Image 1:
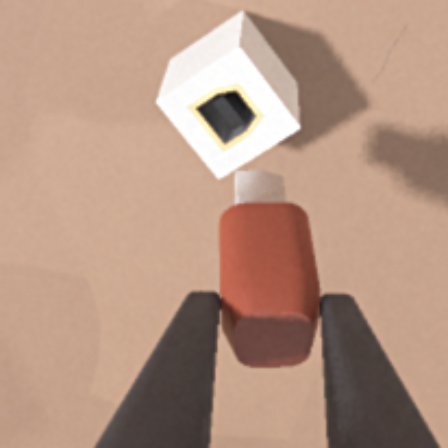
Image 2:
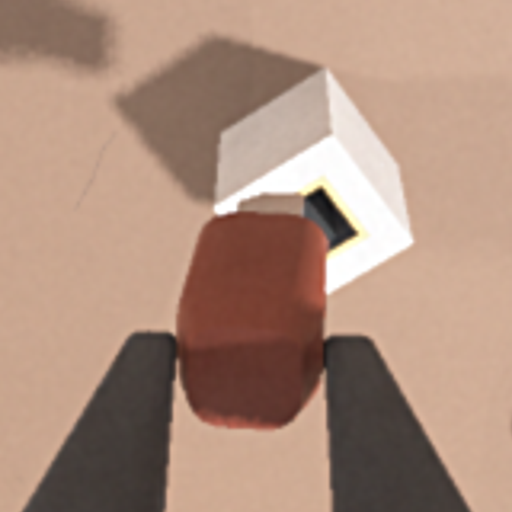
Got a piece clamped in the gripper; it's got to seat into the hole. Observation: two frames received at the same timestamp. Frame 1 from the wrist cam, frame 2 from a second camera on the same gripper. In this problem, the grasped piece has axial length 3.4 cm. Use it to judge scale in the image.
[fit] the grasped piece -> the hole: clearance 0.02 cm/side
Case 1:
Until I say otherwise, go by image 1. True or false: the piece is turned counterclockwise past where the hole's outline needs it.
False

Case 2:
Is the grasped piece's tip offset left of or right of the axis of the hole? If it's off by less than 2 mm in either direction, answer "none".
right

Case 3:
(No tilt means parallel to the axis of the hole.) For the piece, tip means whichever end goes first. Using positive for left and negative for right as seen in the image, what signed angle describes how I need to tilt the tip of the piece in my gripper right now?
-4°

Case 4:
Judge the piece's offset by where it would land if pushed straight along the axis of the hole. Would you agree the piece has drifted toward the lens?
No

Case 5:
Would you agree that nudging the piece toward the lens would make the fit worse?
No

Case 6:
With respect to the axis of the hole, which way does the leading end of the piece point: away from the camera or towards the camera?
towards

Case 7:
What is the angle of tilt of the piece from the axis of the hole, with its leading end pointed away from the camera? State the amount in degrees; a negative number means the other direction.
-6
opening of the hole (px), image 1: (228, 114)
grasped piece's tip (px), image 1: (259, 190)
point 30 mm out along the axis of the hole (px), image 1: (217, 202)
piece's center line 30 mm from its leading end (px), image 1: (271, 320)
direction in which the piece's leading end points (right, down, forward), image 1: [-0.11, -0.50, 0.86]
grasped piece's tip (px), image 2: (270, 224)
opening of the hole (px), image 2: (314, 225)
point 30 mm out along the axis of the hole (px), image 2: (323, 372)
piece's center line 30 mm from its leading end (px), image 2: (247, 358)
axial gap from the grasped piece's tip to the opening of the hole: 12.8 mm
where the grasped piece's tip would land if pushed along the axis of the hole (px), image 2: (270, 170)
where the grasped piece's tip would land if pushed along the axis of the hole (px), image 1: (260, 154)
